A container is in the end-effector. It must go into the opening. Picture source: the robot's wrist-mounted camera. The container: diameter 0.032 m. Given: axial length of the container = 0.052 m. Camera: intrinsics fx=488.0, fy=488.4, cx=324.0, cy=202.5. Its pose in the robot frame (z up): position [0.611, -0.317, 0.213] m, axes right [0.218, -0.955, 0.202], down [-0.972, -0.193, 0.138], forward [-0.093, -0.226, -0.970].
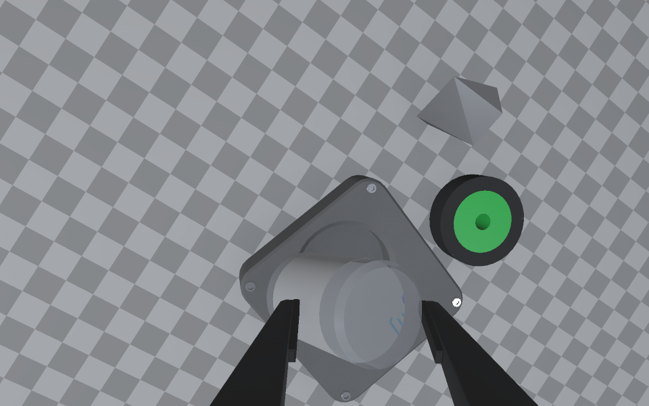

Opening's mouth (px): x=346, y=272
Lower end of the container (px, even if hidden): x=303, y=293
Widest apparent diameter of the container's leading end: 74 px
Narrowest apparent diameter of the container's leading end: 64 px
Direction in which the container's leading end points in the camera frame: [-0.49, 0.04, 0.87]
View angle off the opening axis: 21 degrees
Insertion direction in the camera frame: [-0.20, -0.14, 0.97]
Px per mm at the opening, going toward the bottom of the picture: 2.3
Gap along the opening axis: 16.1 mm
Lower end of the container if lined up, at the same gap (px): x=356, y=283
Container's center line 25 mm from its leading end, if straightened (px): x=315, y=317
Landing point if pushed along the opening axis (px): x=296, y=281
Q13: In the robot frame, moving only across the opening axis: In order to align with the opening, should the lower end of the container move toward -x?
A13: No
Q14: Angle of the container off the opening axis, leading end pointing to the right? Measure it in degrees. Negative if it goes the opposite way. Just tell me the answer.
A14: -18
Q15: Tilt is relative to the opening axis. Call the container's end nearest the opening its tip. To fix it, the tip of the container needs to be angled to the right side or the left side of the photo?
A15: It needs to be angled to the right side.
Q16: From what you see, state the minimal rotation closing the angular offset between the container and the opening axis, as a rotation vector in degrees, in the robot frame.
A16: [-16, -13, 0]
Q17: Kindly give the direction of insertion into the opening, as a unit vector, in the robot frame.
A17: [0.00, 0.00, -1.00]
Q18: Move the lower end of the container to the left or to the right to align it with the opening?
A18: Right
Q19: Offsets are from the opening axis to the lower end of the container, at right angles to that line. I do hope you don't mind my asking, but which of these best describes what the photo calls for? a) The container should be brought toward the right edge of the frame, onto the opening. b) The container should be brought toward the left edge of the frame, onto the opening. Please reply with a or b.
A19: a
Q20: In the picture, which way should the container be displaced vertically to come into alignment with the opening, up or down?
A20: Up
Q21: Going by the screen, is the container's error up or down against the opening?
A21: The error is down on the screen.
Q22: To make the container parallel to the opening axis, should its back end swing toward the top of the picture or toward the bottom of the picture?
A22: Down
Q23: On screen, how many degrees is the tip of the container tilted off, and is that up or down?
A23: 9°, down
